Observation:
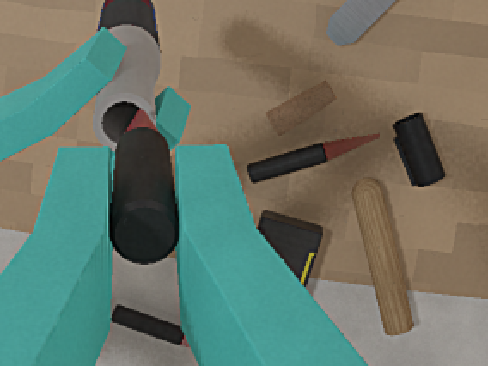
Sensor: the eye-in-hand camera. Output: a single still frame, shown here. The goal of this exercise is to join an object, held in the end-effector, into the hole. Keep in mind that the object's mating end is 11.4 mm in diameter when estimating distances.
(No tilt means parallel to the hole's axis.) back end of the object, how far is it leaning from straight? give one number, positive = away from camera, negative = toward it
-3°

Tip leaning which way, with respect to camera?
Away from the camera.

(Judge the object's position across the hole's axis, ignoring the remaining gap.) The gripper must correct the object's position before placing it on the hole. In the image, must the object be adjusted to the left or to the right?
To the left

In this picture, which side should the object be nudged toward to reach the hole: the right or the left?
It should be nudged toward the left.

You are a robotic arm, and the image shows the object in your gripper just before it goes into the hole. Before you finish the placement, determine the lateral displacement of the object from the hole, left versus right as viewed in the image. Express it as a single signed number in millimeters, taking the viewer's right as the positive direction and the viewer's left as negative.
+4.6 mm

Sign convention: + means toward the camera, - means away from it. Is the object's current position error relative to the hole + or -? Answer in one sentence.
The error is +.

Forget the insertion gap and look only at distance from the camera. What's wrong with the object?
Too close to the camera.
